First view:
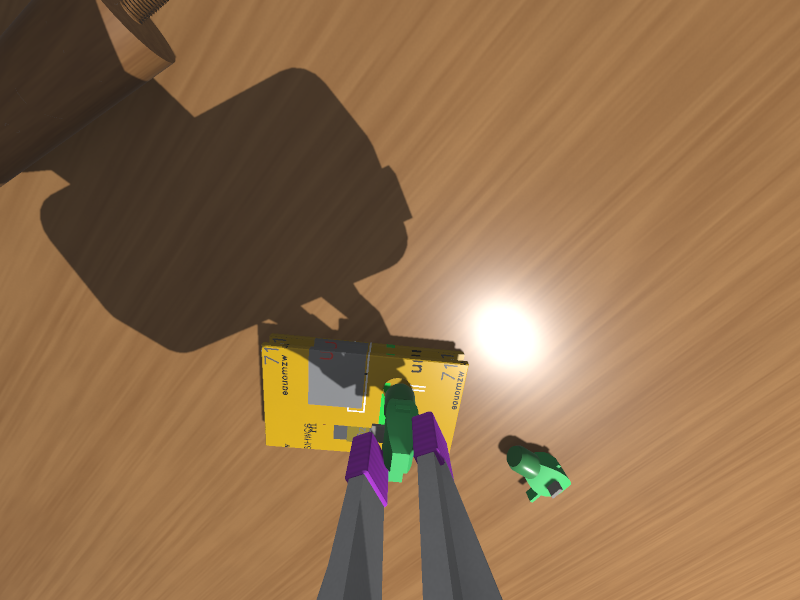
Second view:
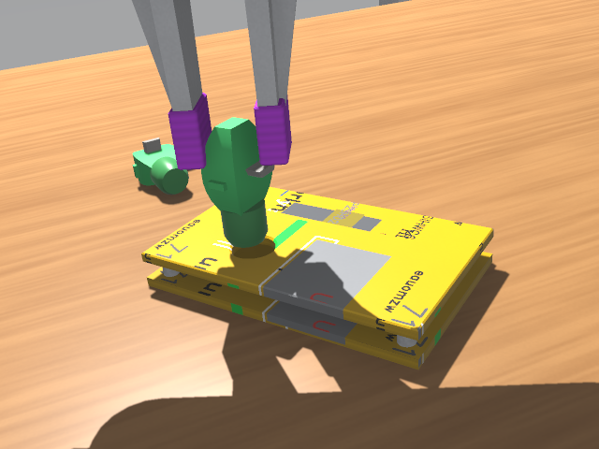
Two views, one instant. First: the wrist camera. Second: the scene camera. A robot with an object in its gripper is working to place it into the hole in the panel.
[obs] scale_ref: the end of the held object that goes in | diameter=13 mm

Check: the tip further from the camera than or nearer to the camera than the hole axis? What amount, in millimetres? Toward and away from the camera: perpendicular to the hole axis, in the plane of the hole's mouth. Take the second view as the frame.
0.5 mm nearer
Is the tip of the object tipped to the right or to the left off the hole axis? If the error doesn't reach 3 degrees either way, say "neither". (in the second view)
neither
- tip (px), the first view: (399, 393)
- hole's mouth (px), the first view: (397, 391)
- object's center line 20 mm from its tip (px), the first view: (399, 426)
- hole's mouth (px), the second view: (253, 246)
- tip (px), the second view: (246, 238)
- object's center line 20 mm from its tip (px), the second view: (238, 177)
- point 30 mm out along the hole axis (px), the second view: (240, 152)
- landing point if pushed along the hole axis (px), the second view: (248, 247)
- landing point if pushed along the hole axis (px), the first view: (399, 389)
